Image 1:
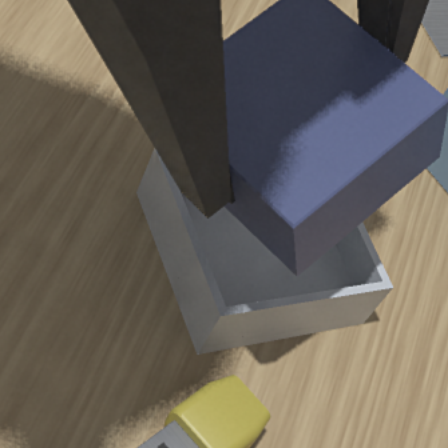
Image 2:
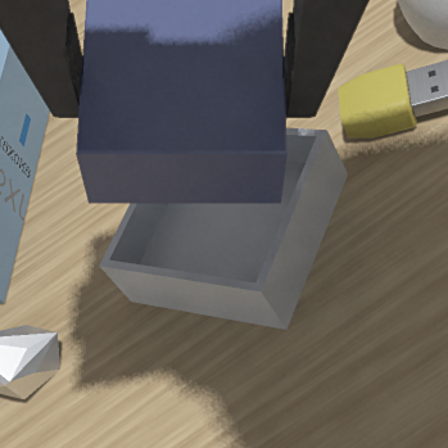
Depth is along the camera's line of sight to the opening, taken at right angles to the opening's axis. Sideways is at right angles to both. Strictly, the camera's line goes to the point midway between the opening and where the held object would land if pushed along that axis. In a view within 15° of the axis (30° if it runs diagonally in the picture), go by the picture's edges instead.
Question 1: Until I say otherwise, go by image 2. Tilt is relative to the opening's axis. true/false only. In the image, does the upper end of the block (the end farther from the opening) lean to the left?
false

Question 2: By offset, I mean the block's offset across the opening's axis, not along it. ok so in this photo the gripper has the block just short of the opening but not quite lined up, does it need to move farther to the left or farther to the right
farther to the left

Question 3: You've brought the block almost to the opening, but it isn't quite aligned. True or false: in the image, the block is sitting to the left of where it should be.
False

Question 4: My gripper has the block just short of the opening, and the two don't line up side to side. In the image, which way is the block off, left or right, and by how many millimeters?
Right, 4 mm

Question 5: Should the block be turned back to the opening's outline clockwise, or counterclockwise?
clockwise

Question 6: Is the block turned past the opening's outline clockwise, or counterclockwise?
counterclockwise

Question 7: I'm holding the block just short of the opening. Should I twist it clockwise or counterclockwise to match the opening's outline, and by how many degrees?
Clockwise, 21 degrees.

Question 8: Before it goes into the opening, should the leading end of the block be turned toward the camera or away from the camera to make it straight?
toward

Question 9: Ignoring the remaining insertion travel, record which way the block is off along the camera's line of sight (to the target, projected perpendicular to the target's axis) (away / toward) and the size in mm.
Toward, 2 mm

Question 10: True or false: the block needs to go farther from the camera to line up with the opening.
True
